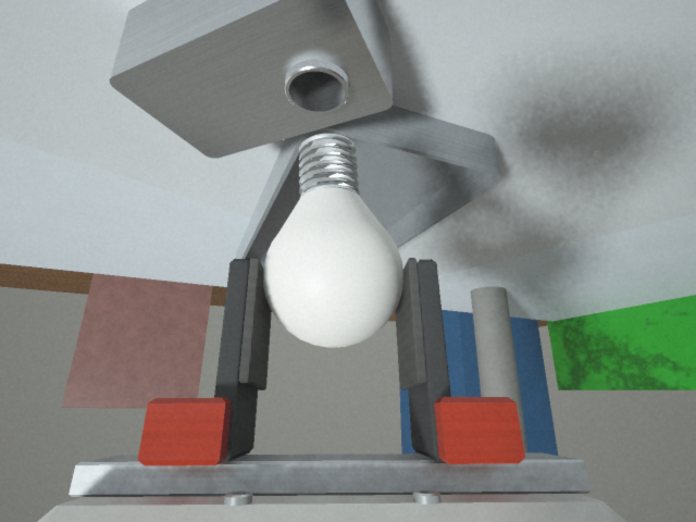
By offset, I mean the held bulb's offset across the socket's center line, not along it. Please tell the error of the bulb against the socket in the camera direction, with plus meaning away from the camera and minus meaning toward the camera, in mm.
-6 mm
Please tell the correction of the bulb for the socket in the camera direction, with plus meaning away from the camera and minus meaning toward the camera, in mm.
+6 mm
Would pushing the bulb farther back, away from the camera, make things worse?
No
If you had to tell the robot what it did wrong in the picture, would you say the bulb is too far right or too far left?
I'd say it's too far right.
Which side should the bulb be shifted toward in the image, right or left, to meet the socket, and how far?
Left, 4 mm
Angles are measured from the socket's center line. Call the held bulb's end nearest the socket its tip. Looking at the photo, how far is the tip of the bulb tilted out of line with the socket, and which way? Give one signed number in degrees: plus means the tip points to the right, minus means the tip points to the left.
-4°
